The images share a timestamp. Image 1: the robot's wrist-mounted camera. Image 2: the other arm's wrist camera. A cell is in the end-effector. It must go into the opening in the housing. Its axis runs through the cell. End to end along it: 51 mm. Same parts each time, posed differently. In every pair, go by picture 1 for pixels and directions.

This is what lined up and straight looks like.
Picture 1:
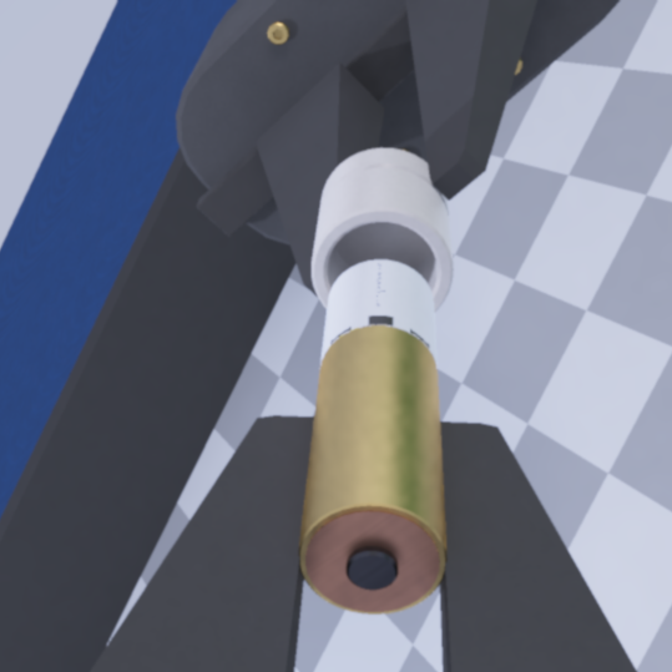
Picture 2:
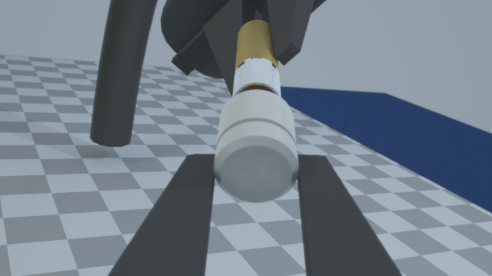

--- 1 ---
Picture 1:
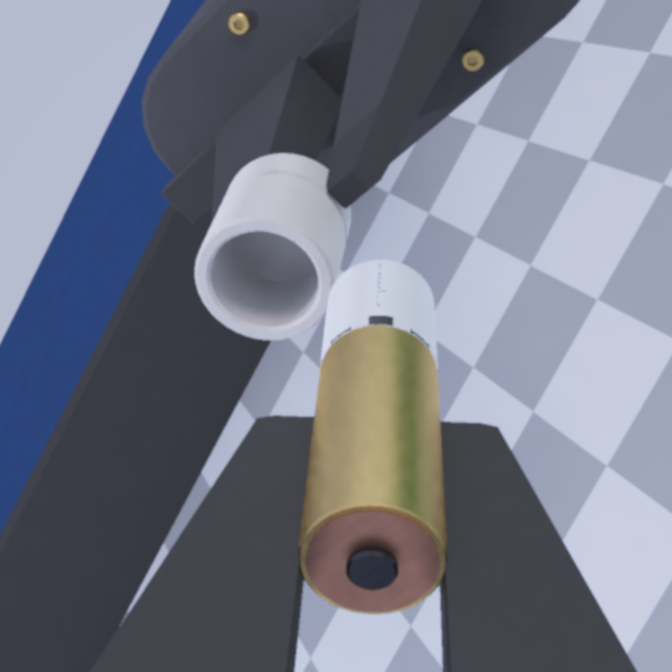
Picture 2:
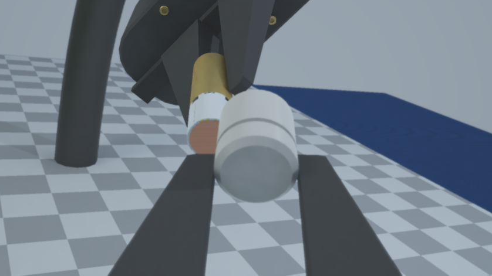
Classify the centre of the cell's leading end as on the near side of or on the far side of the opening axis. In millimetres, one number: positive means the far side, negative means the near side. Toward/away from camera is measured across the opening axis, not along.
-5.5
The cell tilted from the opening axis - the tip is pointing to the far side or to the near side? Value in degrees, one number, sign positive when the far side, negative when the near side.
3
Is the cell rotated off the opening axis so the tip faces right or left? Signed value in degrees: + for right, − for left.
-3
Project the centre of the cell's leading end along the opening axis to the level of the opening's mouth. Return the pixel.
[385, 279]

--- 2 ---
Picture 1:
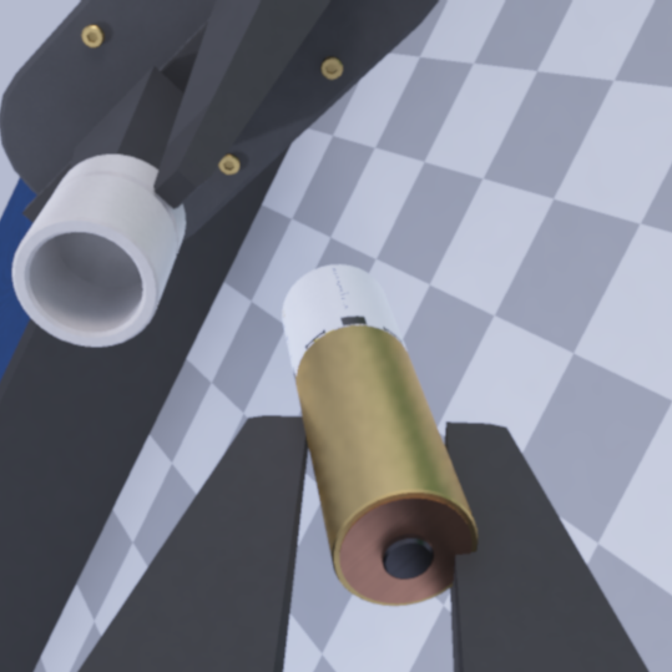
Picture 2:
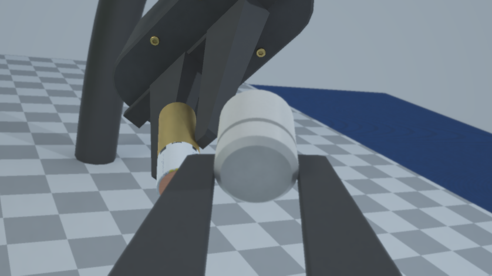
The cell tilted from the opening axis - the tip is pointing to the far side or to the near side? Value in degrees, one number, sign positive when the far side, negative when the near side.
5
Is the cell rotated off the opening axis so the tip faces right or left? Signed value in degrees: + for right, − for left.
-9
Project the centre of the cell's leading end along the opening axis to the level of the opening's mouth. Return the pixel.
[335, 304]

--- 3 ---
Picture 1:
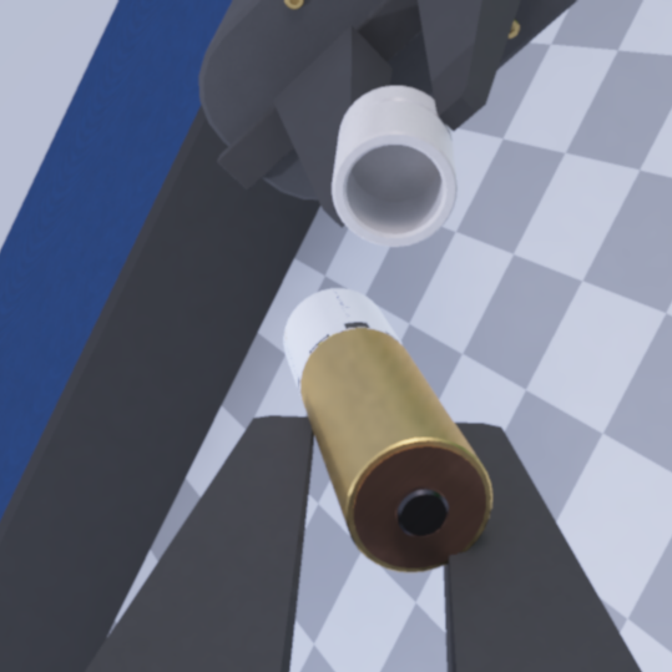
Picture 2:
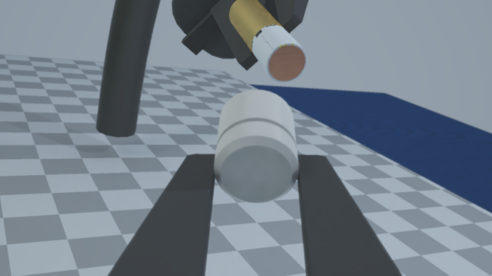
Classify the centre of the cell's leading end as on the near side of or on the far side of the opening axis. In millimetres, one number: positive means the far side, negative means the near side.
6.7
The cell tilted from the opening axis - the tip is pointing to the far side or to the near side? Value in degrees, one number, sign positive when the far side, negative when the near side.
13
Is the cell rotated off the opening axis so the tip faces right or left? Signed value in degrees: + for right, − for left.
-12
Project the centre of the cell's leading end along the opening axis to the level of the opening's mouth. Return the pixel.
[346, 226]
